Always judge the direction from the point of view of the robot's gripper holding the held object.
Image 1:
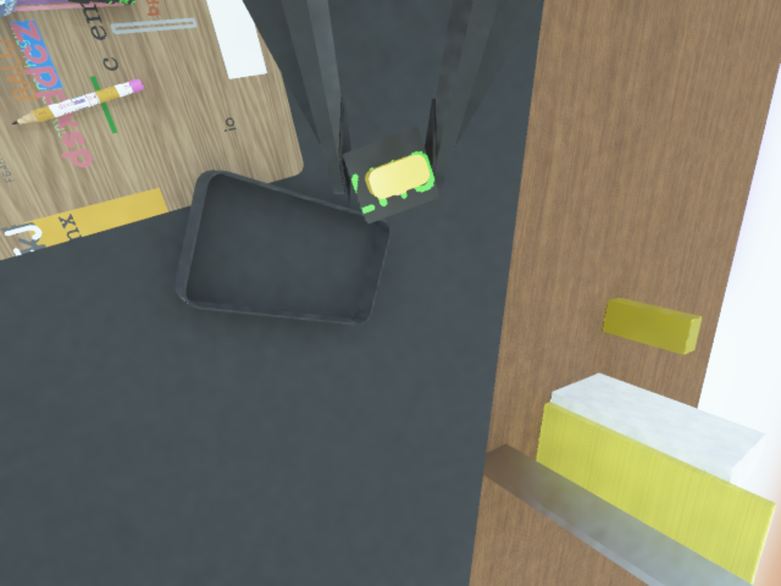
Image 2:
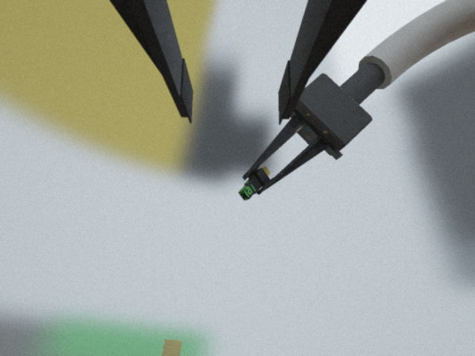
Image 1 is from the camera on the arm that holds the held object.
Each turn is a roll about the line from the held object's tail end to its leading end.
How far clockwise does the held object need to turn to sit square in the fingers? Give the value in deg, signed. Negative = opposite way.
+20

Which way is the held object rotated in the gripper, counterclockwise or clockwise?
Counterclockwise
